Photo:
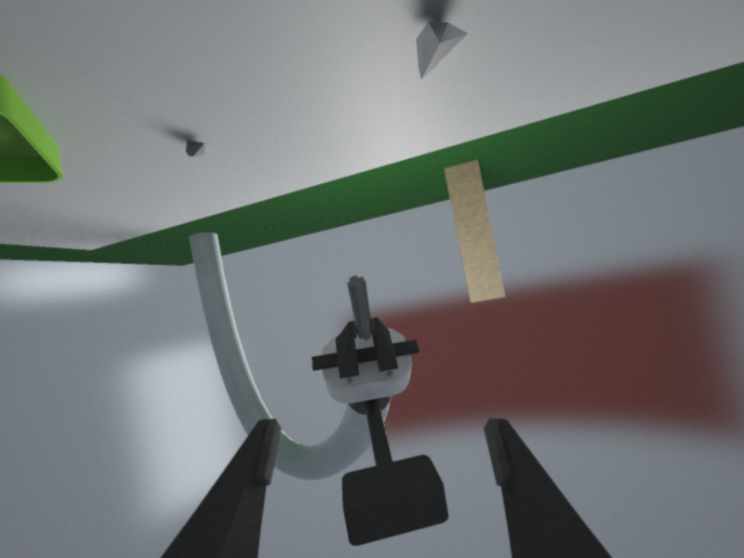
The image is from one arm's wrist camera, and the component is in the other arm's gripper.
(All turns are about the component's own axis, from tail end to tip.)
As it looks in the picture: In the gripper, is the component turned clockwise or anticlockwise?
Anticlockwise
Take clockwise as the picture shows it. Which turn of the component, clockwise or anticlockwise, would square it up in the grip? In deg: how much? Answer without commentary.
Clockwise, 16°
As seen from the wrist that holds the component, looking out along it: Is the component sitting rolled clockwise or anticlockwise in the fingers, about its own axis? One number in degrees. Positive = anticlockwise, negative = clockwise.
-16
